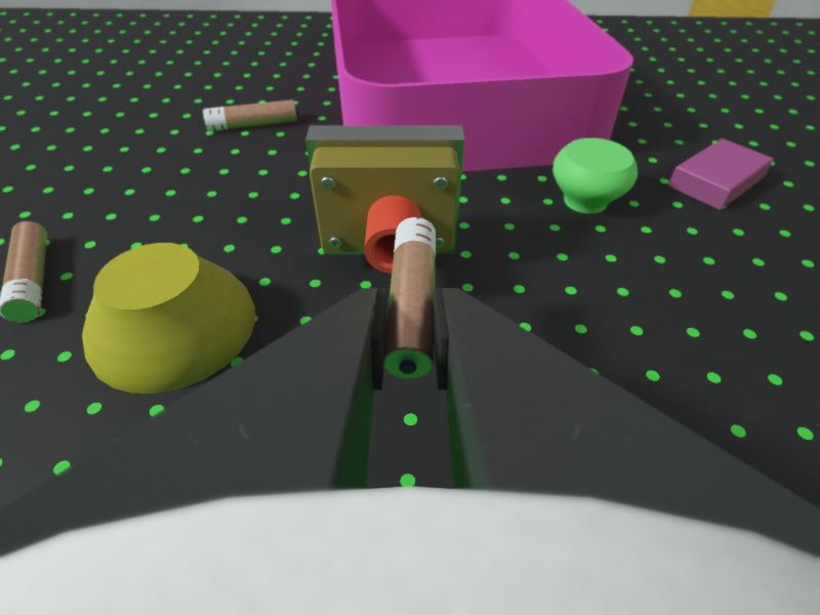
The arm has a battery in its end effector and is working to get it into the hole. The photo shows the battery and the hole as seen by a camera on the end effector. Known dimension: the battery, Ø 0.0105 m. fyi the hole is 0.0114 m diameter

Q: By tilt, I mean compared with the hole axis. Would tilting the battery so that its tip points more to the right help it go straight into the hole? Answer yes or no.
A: no
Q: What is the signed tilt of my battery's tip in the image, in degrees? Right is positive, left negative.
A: 3°
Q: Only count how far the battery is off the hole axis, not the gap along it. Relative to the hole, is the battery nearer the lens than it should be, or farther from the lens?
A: Nearer
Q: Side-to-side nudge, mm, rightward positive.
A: -6.3 mm
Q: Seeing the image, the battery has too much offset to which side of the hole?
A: The right
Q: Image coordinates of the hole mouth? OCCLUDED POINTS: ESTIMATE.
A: (393, 252)
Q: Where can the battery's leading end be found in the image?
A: (415, 232)
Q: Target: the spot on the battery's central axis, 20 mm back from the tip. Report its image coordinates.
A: (412, 284)
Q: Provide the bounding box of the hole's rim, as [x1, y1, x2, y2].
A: [374, 237, 412, 266]
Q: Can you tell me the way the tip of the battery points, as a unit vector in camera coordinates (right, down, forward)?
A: [0.05, -0.72, 0.69]
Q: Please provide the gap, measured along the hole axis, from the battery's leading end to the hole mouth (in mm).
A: 9.6
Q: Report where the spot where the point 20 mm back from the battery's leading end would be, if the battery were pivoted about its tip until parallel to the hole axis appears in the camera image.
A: (416, 284)
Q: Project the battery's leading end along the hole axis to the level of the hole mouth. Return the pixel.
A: (415, 211)
